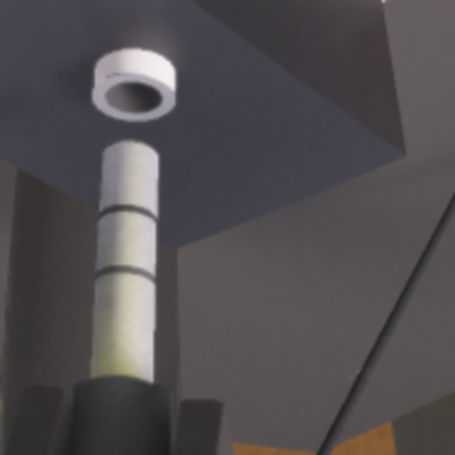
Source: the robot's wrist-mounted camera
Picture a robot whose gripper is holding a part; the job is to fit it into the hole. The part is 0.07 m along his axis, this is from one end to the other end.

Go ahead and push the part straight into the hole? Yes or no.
Yes. It's lined up and straight, so push it straight in.
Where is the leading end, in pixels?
[131, 149]
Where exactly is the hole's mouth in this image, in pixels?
[133, 97]
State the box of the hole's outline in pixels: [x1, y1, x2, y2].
[105, 81, 162, 113]
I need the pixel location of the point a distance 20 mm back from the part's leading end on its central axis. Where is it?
[124, 306]
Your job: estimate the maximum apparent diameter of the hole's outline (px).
58
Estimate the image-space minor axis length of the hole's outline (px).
32
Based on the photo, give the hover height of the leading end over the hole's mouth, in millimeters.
7.5
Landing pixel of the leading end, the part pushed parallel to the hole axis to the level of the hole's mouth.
[132, 97]
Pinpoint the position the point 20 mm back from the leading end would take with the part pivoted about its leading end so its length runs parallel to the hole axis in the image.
[130, 306]
